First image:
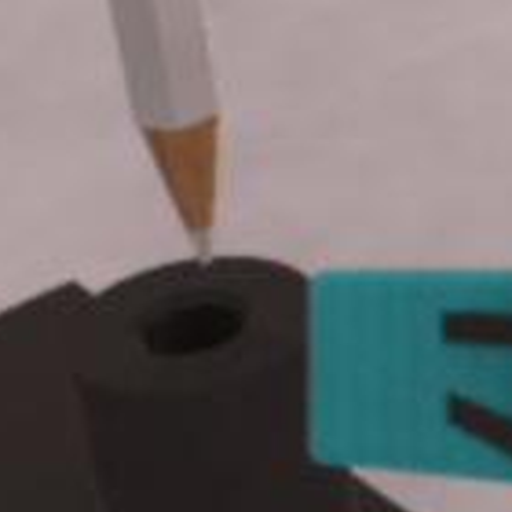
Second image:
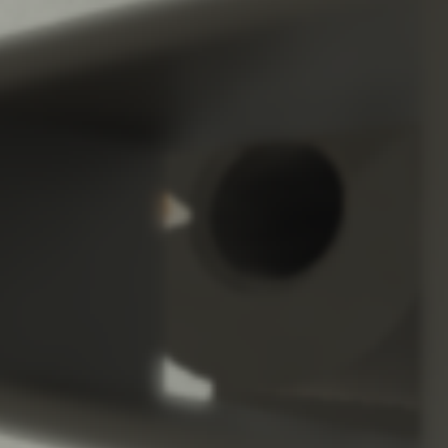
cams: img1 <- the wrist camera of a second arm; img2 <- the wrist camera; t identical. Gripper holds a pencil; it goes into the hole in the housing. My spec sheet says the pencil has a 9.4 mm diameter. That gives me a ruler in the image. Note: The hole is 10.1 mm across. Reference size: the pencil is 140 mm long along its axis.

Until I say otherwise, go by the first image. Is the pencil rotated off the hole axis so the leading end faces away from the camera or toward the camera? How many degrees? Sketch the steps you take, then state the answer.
If it were straight, the pencil would be seen about 62° from end-on
It's seen about 62° from end-on
Its rear end leans 62 - 62 = 0°
Final answer: 0°

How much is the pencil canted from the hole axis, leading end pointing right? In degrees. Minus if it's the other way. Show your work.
Leading end at (206, 262)
20 mm back along its center line: (170, 73)
If it were straight, that would be at (168, 74)
The difference has a component of 1.5 px right
At about 10.83 px/mm, that's 1.5 / 10.83 = 0.1 mm
Its rear end leans asin(0.1 / 20) = 0° that way
Final answer: 0

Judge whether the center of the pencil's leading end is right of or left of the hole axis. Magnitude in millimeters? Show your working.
Leading end at (206, 262), hole at (191, 321)
Gap along the axis ≈ 4.4 mm
Pushed straight in, it lands at (214, 301)
Its miss has a component of 26.5 px right
Scale that way ≈ 10.34 px/mm
Offset = 26.5 / 10.34 = 2.6 mm
Final answer: right, 2.6 mm

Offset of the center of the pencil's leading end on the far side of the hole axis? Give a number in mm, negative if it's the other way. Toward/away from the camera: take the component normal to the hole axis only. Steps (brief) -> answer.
The first image: leading end at (206, 262), hole at (191, 321)
The second image: leading end at (183, 215), hole at (267, 208)
Let g be the gap along the axis, d the offset away from the first image's camera, and s the offset to the right in the first image
s ≈ 2.6 mm
In the first image it looks 5.3 mm out along the axis: 0.87 g + 0.49 d = 5.3
In the second image it looks 1.6 mm across the axis (down is positive): 0.91 d - 0.41 s = 1.6
Solving: g = 4.4 mm, d = 2.9 mm
Final answer: 2.9
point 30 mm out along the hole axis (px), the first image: (132, 37)
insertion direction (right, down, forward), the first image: [0.15, 0.87, 0.48]
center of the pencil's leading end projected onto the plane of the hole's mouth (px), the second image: (217, 221)

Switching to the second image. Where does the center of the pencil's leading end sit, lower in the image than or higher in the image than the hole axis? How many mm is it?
lower, 1.6 mm

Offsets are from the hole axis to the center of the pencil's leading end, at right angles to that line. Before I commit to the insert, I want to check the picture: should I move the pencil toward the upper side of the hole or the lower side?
Move it toward the upper side in the picture.
